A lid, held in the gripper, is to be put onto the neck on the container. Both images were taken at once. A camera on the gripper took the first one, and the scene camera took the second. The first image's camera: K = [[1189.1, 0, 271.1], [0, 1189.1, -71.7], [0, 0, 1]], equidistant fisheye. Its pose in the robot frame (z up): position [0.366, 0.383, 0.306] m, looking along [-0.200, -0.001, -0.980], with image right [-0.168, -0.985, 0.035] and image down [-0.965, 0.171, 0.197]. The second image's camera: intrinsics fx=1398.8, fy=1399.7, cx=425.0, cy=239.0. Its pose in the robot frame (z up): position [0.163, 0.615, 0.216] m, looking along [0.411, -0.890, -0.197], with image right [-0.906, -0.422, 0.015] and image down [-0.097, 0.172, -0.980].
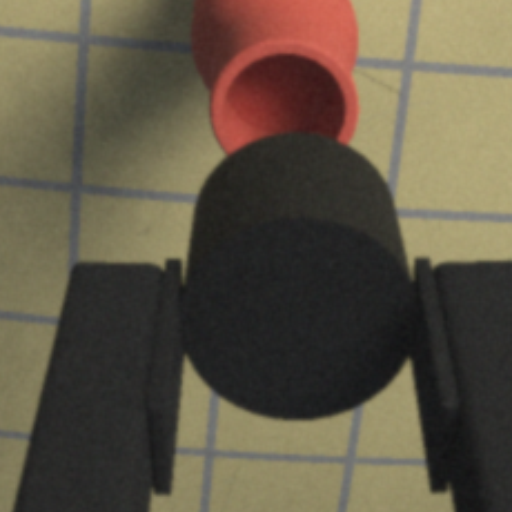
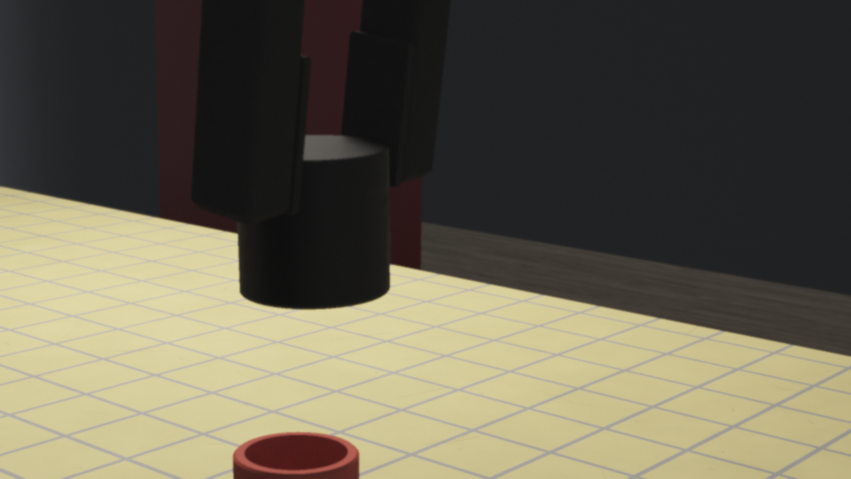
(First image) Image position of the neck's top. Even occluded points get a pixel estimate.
(284, 111)
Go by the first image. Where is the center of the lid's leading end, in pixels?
(294, 225)
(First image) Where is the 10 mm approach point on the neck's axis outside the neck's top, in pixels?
(287, 133)
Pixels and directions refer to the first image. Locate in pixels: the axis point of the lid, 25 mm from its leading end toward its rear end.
(298, 313)
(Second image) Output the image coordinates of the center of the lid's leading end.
(315, 289)
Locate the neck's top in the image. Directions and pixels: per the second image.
(296, 451)
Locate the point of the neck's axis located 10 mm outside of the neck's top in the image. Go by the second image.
(296, 403)
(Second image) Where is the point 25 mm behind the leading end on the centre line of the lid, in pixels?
(312, 161)
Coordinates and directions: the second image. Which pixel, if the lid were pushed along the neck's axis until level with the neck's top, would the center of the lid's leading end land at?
(315, 457)
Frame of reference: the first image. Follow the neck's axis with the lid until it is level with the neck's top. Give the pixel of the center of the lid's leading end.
(284, 138)
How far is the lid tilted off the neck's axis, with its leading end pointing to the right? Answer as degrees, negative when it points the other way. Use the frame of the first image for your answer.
2.0
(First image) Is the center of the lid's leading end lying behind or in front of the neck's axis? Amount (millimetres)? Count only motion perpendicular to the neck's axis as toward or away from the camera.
Behind, 4.8 mm
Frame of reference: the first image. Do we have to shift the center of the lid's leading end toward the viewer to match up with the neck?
Yes
